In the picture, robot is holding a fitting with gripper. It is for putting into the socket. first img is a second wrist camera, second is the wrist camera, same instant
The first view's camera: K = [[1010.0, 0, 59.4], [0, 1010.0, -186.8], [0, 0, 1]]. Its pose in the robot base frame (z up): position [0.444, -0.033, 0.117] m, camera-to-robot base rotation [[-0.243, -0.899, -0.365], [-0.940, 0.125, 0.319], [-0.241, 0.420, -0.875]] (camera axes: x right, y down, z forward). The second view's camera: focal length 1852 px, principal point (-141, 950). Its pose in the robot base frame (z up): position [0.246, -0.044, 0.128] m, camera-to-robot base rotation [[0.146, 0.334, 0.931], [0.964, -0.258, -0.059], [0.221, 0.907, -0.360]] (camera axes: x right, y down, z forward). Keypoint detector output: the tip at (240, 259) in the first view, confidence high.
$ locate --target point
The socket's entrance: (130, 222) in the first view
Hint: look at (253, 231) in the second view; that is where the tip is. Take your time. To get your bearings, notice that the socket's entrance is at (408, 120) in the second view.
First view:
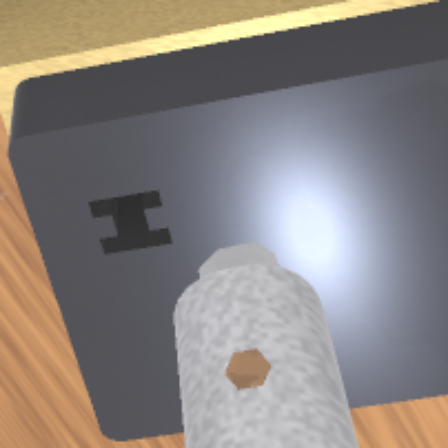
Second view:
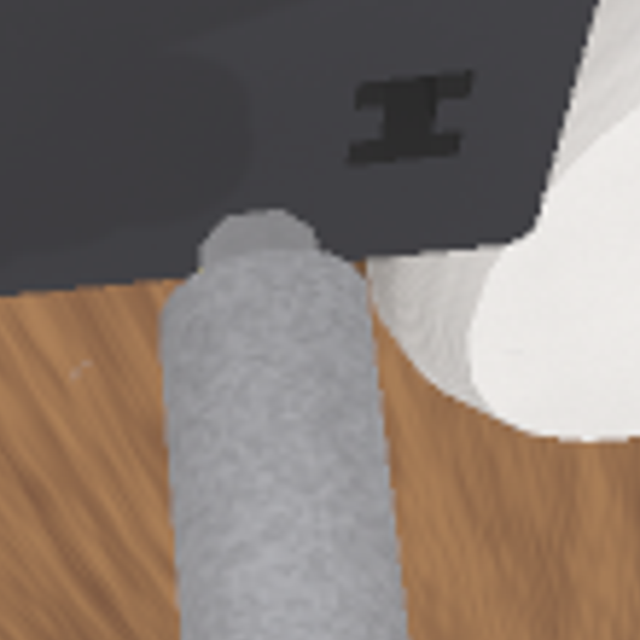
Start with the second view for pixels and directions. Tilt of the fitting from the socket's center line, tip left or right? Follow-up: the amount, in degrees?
0 deg

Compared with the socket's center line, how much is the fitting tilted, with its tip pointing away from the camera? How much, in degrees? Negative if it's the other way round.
0

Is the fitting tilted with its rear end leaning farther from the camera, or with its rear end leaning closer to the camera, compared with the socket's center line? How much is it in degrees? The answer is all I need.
0 deg

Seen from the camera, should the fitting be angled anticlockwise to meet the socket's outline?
No
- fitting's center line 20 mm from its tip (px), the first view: (271, 438)
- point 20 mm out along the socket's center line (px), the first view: (138, 378)
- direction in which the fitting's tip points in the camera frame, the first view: [0.03, -0.38, 0.92]
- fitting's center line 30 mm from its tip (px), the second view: (287, 593)
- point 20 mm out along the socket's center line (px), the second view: (438, 347)
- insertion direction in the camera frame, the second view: [0.00, -0.94, 0.34]
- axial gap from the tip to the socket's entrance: 8 mm
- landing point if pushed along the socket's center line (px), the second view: (245, 143)
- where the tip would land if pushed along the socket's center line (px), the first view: (230, 202)

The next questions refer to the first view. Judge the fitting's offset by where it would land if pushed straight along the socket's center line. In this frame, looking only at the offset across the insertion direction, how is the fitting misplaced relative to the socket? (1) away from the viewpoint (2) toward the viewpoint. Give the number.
2

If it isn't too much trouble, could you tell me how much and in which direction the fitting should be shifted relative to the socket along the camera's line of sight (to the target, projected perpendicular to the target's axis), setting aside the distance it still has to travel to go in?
2 mm away from the camera
